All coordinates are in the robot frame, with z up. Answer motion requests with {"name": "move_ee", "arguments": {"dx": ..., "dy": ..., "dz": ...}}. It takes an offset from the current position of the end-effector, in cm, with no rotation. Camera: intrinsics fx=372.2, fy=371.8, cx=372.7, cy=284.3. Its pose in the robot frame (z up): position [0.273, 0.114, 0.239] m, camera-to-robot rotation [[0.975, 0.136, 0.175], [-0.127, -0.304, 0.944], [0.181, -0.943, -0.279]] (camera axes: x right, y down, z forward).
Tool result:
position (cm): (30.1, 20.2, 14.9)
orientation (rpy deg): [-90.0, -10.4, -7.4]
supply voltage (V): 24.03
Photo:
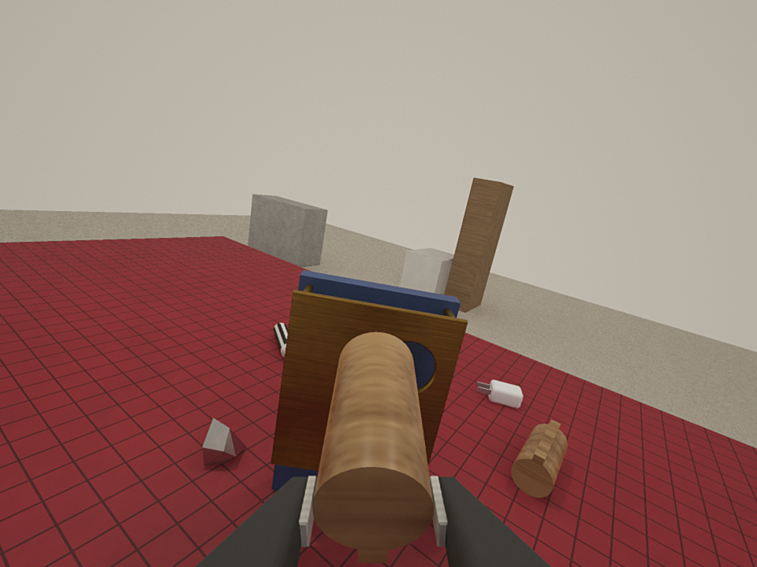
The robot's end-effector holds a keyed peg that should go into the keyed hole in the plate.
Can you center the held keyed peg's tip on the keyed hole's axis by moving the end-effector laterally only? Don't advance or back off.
{"name": "move_ee", "arguments": {"dx": 2.3, "dy": -0.3, "dz": -2.4}}
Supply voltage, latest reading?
24.03 V
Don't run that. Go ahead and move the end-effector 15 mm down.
{"name": "move_ee", "arguments": {"dx": 0.0, "dy": 0.0, "dz": -1.5}}
